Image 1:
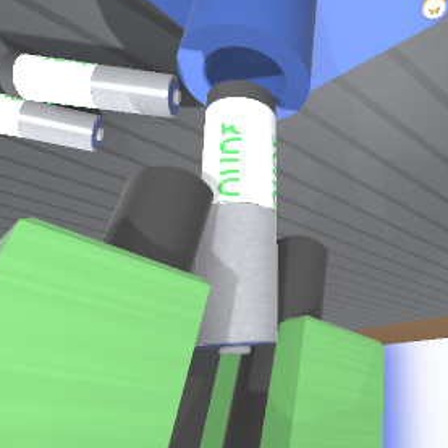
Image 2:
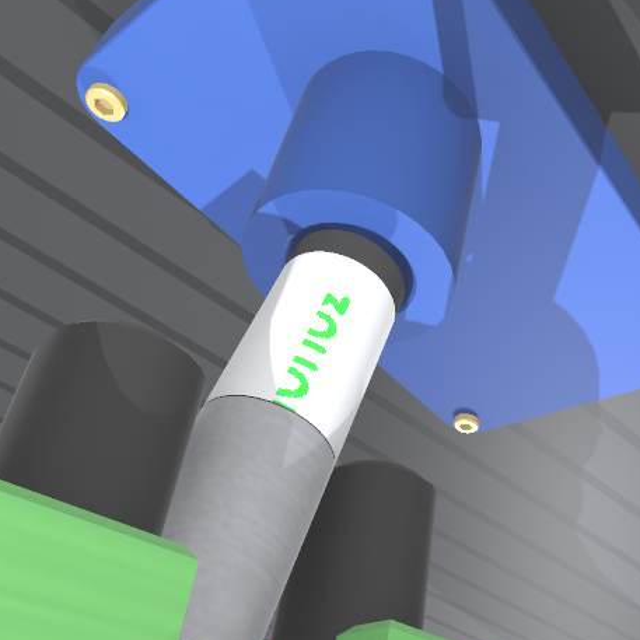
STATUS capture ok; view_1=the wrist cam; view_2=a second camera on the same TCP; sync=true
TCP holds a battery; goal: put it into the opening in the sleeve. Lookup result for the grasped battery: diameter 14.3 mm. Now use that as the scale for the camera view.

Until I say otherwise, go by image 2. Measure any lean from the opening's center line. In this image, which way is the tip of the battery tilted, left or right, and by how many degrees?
Right, 7 degrees
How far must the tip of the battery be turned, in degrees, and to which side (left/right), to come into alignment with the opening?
7 degrees, left
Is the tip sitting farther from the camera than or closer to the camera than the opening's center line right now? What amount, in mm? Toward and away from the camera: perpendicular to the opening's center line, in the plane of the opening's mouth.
Closer, 3 mm
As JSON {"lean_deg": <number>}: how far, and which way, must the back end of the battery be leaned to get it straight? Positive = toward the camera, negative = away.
{"lean_deg": -4}
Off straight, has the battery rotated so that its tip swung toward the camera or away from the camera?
Away from the camera
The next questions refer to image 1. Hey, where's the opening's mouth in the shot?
(245, 80)
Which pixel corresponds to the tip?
(242, 100)
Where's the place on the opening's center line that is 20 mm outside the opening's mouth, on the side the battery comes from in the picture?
(231, 159)
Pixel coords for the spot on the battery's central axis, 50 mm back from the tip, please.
(235, 346)
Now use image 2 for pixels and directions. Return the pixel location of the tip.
(349, 276)
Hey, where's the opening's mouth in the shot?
(348, 275)
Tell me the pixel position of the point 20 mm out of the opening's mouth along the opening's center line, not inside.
(310, 402)
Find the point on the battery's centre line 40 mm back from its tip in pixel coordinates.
(209, 559)
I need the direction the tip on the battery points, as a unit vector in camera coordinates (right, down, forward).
[0.22, -0.74, 0.63]
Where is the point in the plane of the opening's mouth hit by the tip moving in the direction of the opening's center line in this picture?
(354, 259)
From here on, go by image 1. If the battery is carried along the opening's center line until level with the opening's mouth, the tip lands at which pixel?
(243, 90)
